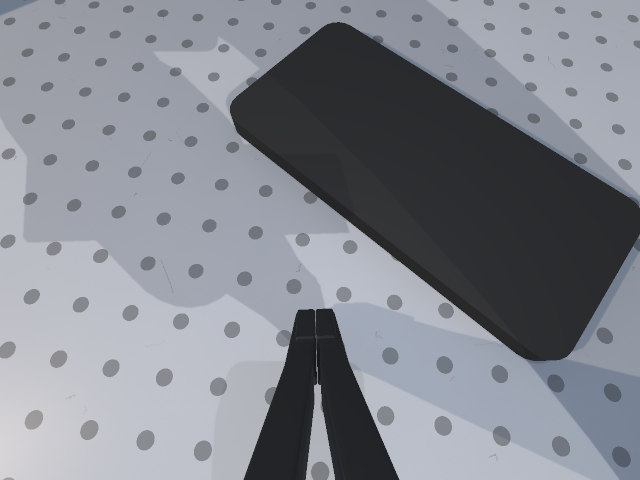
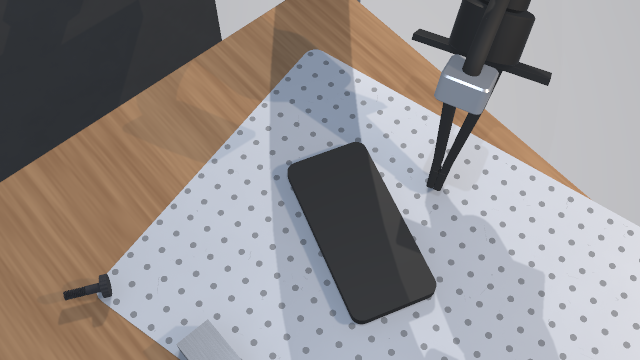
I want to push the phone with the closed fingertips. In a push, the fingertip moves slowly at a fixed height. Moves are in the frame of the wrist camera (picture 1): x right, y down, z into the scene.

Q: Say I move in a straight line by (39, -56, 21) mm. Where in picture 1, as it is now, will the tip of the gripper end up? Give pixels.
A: (411, 178)

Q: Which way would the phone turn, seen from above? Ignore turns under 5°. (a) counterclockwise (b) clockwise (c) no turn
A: c

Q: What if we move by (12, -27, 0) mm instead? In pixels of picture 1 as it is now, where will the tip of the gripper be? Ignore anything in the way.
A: (352, 251)

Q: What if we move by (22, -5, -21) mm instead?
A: (394, 335)

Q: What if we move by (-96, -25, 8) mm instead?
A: (54, 256)
